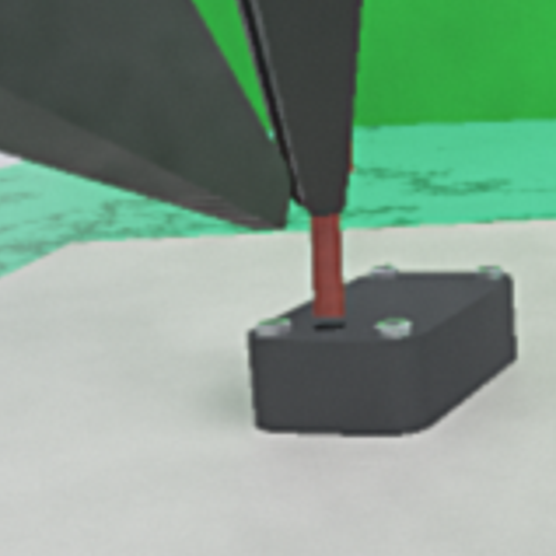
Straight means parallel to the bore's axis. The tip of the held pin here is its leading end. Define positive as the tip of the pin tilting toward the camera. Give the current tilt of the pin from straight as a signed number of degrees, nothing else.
11
